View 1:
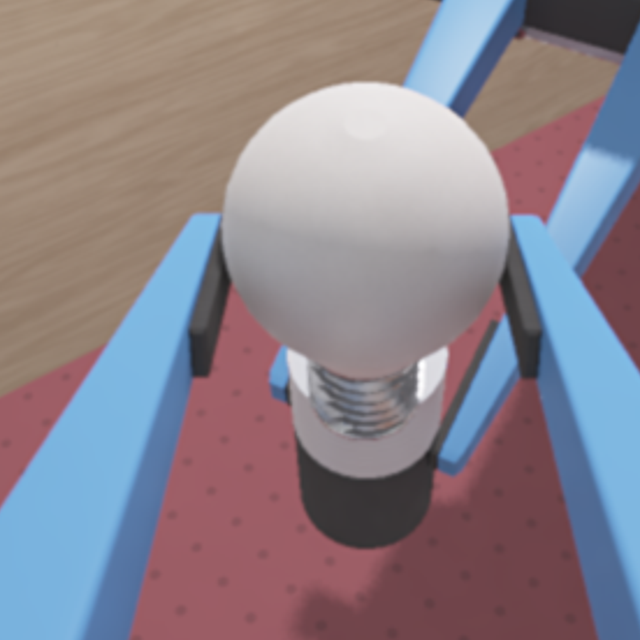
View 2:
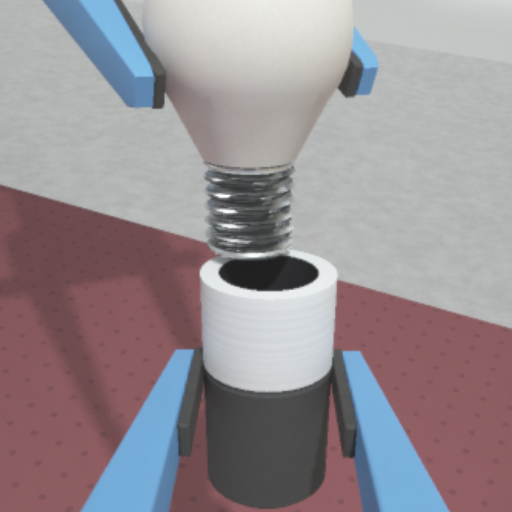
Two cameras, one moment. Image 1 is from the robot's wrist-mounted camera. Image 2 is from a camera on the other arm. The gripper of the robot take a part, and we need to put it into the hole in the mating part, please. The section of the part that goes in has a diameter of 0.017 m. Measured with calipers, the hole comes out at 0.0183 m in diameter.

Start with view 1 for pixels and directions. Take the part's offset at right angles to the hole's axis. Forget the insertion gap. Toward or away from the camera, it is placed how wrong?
Too much toward the camera
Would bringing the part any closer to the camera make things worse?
Yes
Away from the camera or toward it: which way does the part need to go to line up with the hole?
away
